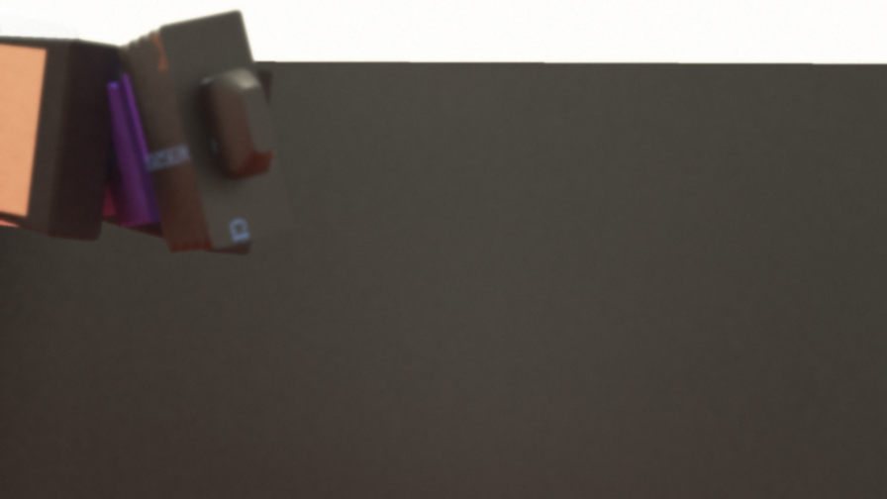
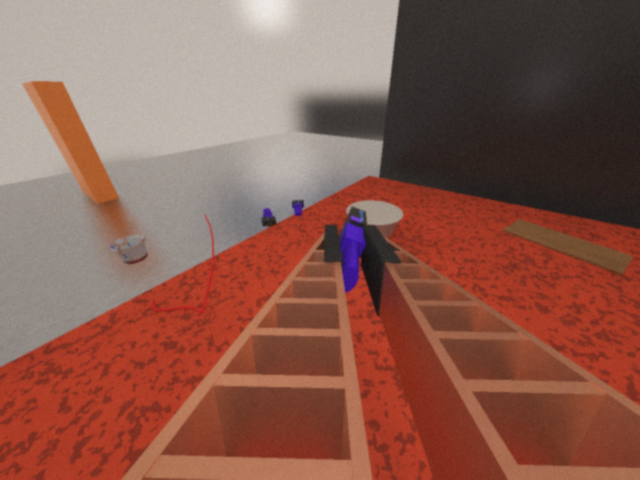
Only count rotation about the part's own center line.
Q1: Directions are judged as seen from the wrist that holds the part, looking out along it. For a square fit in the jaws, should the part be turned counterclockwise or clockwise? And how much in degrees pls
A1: counterclockwise, 19°
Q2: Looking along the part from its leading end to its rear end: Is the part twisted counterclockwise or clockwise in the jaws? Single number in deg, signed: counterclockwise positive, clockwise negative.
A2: 19
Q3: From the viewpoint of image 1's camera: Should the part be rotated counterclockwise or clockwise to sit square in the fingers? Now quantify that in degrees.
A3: clockwise, 19°
